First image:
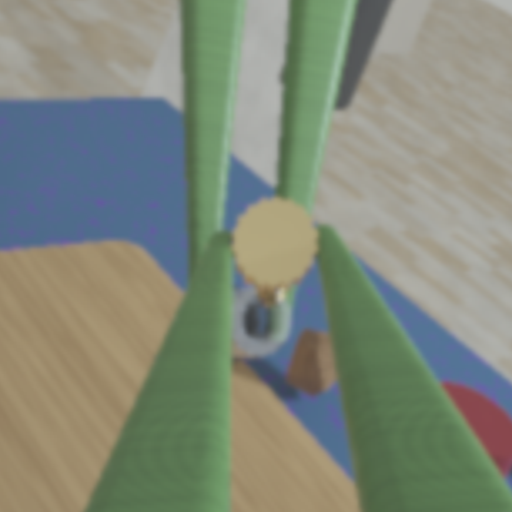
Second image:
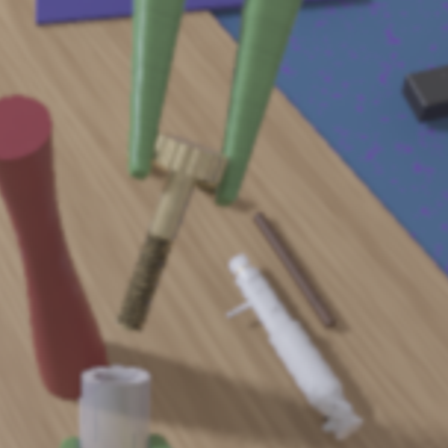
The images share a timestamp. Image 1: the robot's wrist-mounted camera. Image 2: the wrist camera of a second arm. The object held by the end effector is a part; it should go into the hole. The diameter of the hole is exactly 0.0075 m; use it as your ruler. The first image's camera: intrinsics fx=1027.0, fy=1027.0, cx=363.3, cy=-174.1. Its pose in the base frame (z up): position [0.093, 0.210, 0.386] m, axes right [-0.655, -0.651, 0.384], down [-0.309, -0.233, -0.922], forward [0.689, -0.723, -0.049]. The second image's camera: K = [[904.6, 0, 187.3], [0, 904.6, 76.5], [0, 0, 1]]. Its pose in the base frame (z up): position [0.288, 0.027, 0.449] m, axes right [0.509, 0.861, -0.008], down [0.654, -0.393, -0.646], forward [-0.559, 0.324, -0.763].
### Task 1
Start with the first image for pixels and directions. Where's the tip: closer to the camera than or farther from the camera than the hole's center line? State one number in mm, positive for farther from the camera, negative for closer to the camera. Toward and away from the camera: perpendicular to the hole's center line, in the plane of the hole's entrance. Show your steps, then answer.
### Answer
The first image: tip at [270, 291], hole at [261, 319]
The second image: tip at [128, 326], hole at [115, 375]
Let g be the gap along the axis, d the offset away from the first image's camera, and s the offset downward in the first image
s ≈ -4.9 mm
In the first image it looks 2.2 mm out along the axis: 0.32 g + 0.95 d + 0.03 s = 2.2
In the second image it looks 9.0 mm out along the axis: 0.97 g - 0.06 d + 0.24 s = 9.0
Solving: g = 10.4 mm, d = -1.0 mm
Answer: -1.0
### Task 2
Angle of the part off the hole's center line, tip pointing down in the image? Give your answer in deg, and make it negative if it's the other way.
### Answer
11
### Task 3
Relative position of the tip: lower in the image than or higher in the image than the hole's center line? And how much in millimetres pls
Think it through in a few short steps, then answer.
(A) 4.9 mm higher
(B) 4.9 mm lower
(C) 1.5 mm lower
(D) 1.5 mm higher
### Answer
Tip at [270, 291], hole at [261, 319]
Gap along the axis ≈ 10.4 mm
Pushed straight in, it lands at [253, 294]
Its miss has a component of 26.4 px up in the image
Scale that way ≈ 5.37 px/mm
Offset = 26.4 / 5.37 = 4.9 mm
Answer: A
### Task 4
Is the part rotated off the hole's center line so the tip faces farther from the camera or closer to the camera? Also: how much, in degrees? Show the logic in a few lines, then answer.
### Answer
Tip at [270, 291]
30 mm back along its center line: [274, 251]
If it were straight, that would be at [327, 279]
The difference has a component of 45.7 px closer to the camera
At about 5.43 px/mm, that's 45.7 / 5.43 = 8.4 mm
Its back end leans asin(8.4 / 30) = 16° that way, so its tip points farther from the camera
Answer: Farther, 16 degrees
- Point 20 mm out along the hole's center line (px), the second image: [117, 272]
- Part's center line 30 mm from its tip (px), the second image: [181, 179]
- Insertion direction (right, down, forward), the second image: [-0.01, 1.00, -0.07]
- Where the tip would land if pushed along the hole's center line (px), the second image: [127, 381]
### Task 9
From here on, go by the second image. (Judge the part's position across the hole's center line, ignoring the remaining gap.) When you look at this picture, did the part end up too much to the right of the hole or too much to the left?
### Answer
right
